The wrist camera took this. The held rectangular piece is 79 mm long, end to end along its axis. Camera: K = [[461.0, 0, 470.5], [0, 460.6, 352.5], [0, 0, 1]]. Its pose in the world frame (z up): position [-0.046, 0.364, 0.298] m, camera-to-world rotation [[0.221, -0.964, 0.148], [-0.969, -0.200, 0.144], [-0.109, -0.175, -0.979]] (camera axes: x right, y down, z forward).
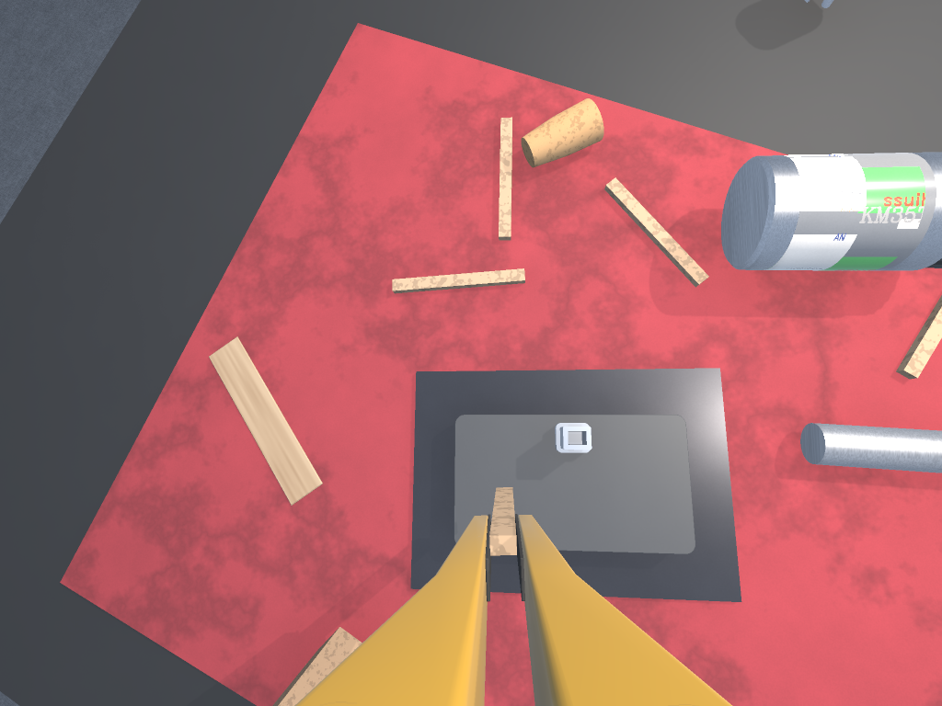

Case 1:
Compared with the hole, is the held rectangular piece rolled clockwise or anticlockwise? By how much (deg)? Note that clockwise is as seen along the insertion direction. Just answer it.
2° anticlockwise

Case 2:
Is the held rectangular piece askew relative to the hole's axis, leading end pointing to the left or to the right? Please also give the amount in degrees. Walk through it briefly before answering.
Leading end at [504, 493]
50 mm back along its center line: [503, 520]
If it were straight, that would be at [499, 511]
The difference has a component of 4.8 px to the right
At about 3.0 px/mm, that's 4.8 / 3.0 = 1.6 mm
Its back end leans asin(1.6 / 50) = 2° that way, so its leading end points to the left
Final answer: 2° left

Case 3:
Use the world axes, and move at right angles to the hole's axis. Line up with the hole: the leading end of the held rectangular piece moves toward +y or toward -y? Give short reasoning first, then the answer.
Move to the right ≈ 33.2 mm, along [0.22, -0.97, 0.00]
Move toward the bottom of the picture ≈ -24.1 mm, along [-0.97, -0.22, 0.00]
y: 33.2 × -0.97 + -24.1 × -0.22 = -26.9 mm
Final answer: -y

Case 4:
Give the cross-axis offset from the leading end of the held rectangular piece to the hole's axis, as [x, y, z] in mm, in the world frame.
[30.8, -27.0, 0.0]

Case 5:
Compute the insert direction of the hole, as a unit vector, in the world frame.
[0.00, 0.00, -1.00]

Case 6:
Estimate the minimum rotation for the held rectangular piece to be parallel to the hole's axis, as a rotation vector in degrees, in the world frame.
[-2, 2, 0]

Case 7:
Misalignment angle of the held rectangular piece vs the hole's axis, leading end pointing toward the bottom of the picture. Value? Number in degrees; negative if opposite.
-3

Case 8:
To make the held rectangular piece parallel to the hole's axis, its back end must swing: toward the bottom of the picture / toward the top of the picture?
Up

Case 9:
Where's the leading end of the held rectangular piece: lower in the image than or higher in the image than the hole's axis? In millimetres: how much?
24.1 mm lower

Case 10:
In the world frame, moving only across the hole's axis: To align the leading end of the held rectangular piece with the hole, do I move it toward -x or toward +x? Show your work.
Move to the right ≈ 33.2 mm, along [0.22, -0.97, 0.00]
Move toward the bottom of the picture ≈ -24.1 mm, along [-0.97, -0.22, 0.00]
x: 33.2 × 0.22 + -24.1 × -0.97 = 30.7 mm
Final answer: +x
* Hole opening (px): [577, 438]
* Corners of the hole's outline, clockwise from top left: [567, 431], [586, 431], [586, 445], [568, 444]
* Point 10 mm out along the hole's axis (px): [579, 438]

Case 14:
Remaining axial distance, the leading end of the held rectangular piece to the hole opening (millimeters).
Unclear from nearly end-on: probably 0 to 13 mm. A look from the side would settle it.
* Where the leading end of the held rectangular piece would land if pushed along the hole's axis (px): [505, 491]
